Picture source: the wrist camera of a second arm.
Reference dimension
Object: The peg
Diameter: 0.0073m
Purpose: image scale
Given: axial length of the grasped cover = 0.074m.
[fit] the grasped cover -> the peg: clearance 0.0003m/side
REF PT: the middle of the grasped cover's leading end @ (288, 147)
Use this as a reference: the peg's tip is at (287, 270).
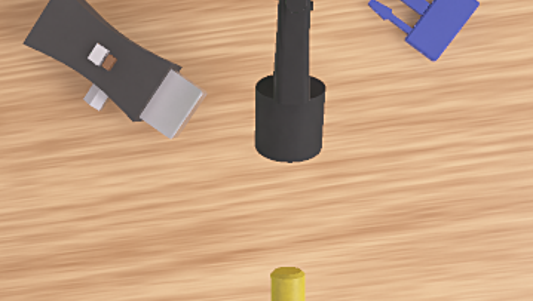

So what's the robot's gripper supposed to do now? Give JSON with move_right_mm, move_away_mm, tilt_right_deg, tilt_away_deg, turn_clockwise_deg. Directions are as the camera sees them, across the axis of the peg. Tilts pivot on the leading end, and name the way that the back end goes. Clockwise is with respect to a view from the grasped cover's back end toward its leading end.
{"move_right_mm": -0.3, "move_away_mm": -1.7, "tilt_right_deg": -2, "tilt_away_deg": 20, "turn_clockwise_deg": 0}
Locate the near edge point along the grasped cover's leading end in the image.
(287, 163)
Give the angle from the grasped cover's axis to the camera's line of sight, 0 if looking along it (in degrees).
62 degrees
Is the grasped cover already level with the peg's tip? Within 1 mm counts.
No
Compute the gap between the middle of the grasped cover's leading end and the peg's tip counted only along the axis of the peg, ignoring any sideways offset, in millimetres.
26.1 mm
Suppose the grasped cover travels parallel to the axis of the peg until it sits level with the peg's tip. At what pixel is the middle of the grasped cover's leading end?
(289, 268)
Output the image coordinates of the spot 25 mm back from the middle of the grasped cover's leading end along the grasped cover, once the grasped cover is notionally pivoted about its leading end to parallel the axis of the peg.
(287, 22)
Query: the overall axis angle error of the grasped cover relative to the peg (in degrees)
20 degrees
